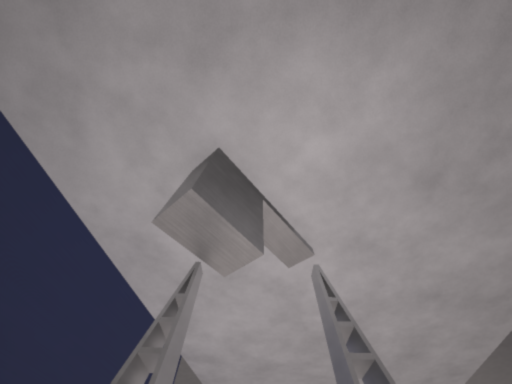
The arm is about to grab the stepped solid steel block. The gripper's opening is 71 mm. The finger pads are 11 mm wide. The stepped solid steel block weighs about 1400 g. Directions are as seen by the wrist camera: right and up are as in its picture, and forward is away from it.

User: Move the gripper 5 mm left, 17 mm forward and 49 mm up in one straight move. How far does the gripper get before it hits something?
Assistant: About 4 mm

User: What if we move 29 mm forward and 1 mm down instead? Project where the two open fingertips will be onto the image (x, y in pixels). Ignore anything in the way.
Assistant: (211, 254) and (301, 256)
